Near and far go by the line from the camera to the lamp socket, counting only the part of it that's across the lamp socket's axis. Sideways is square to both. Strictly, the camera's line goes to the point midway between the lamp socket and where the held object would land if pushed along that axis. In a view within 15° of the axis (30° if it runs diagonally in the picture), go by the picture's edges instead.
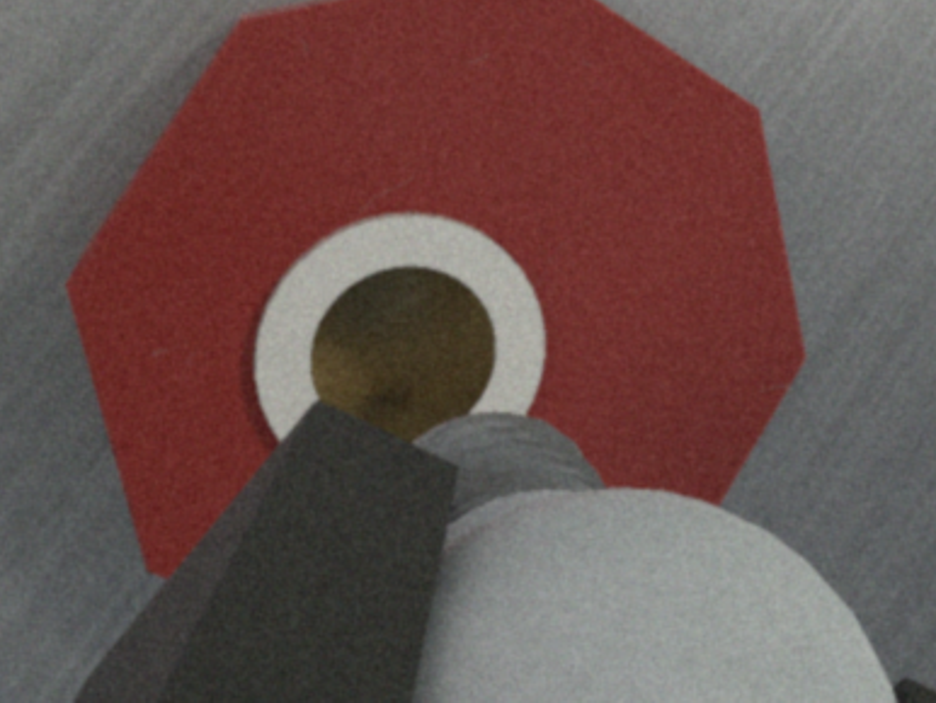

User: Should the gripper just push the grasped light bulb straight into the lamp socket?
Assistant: Yes. It's lined up and straight, so slide it straight in.
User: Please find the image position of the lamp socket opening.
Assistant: (405, 355)
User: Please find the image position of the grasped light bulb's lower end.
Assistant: (482, 520)
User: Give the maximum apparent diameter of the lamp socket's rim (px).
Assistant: 191 px
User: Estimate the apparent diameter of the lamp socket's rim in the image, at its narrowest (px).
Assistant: 174 px
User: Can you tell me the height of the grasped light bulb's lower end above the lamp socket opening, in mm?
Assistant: 37.4 mm
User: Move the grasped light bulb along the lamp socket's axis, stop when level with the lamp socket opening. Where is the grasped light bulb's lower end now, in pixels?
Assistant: (407, 353)
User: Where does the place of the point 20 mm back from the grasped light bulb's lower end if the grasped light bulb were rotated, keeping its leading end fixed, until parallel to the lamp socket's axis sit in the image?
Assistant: (558, 688)
